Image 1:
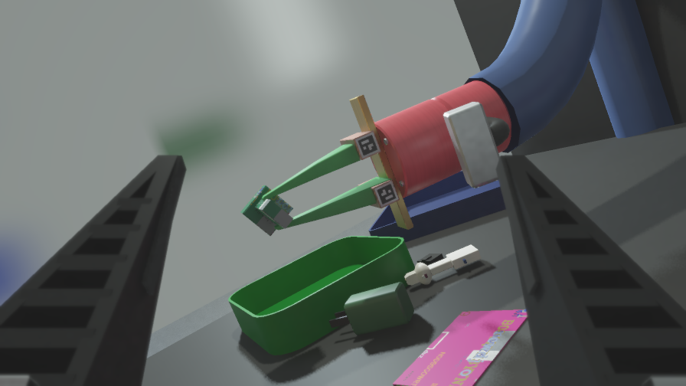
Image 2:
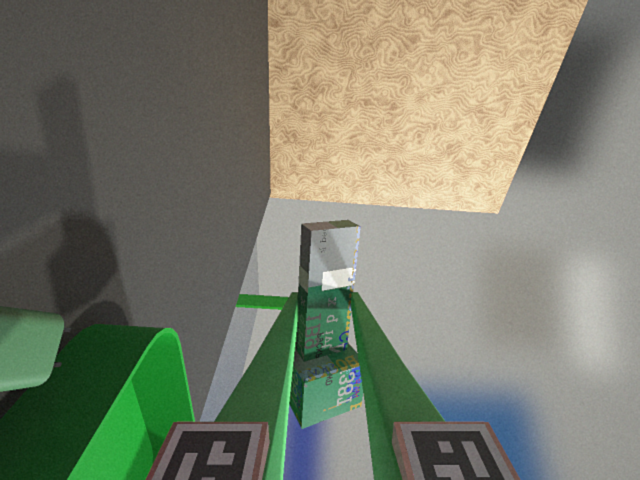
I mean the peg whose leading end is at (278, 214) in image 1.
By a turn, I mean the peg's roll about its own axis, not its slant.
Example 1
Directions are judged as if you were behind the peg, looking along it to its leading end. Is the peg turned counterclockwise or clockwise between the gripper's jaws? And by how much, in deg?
27° clockwise

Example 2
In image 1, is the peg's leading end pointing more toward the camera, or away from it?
toward
